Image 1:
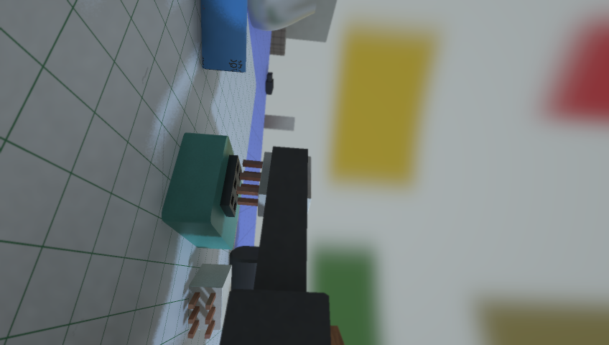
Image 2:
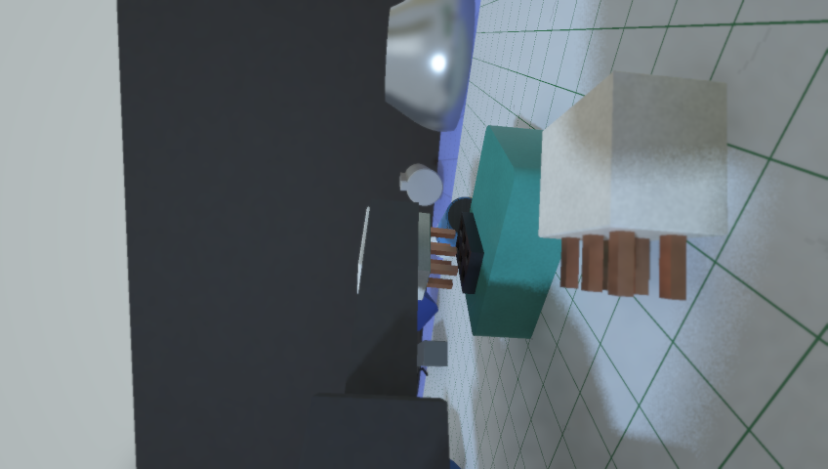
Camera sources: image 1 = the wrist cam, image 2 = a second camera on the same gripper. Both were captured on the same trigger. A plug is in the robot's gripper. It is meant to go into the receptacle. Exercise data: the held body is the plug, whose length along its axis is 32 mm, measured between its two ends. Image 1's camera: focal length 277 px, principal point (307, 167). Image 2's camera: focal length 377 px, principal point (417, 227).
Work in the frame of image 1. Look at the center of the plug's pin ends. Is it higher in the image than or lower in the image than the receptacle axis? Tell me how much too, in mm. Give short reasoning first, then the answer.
Tip at (240, 181), receptacle at (236, 186)
Gap along the axis ≈ 2.3 mm
Pushed straight in, it lands at (235, 181)
Its miss has a component of 5.4 px up in the image
Scale that way ≈ 2.15 px/mm
Offset = 5.4 / 2.15 = 2.5 mm
Answer: higher, 2.5 mm
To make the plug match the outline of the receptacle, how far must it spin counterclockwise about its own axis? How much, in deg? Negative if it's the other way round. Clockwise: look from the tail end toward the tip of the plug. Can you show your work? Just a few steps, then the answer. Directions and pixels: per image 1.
Across its tip, its midline runs from (237, 197) to (243, 166)
Matched to the receptacle, that would run from (237, 200) to (243, 164)
So it's rolled about 15° clockwise
Answer: 15
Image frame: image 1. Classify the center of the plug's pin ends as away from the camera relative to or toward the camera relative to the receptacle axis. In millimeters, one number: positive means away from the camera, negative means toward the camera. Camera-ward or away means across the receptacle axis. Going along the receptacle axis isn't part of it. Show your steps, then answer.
Image 1: tip at (240, 181), receptacle at (236, 186)
Image 2: tip at (453, 258), receptacle at (462, 250)
Let g be the gap along the axis, d the offset away from image 1's camera, and s the offset downward in image 1
s ≈ -2.5 mm
In image 1 it looks 1.6 mm out along the axis: 0.98 g + 0.18 d = 1.6
In image 2 it looks 3.1 mm across the axis (down is positive): -0.98 d + 0.21 s = 3.1
Solving: g = 2.3 mm, d = -3.7 mm
Answer: -3.7
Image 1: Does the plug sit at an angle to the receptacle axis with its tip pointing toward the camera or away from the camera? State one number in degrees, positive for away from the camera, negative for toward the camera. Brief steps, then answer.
If it were straight, the plug would be seen about 80° from end-on
It's seen about 83° from end-on
Its tail end leans 83 - 80 = 3° away from the camera, so its tip points toward the camera
Answer: -3
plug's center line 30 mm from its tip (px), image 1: (304, 187)
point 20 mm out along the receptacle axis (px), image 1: (278, 189)
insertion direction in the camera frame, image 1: [-1.00, -0.07, -0.06]
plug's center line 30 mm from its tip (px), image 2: (367, 250)
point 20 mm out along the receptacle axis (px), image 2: (403, 246)
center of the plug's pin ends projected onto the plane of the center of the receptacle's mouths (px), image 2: (459, 259)
